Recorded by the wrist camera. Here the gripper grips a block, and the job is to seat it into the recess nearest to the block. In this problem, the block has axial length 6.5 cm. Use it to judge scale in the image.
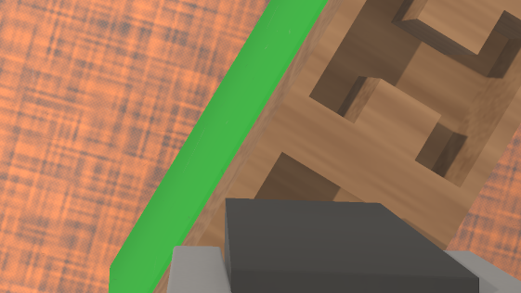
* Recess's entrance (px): [325, 240]
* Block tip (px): [301, 246]
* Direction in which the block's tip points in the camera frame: [0.07, 0.06, 1.00]
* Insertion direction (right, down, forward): [0.00, 0.02, 1.00]
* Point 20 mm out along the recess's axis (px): [344, 264]
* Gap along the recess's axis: 8.0 mm
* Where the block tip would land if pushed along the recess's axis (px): [295, 238]

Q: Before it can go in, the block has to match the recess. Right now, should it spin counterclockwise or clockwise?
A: clockwise

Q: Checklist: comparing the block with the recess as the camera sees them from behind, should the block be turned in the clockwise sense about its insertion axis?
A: Yes

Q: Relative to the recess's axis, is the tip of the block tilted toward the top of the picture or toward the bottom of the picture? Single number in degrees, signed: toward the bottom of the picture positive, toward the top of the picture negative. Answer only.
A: 2

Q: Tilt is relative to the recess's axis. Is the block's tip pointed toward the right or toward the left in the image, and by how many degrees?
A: Toward the right, 4°

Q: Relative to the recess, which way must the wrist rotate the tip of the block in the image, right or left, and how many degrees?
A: Left, 4 degrees

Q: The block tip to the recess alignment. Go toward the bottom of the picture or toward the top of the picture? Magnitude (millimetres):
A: Down, 0.7 mm
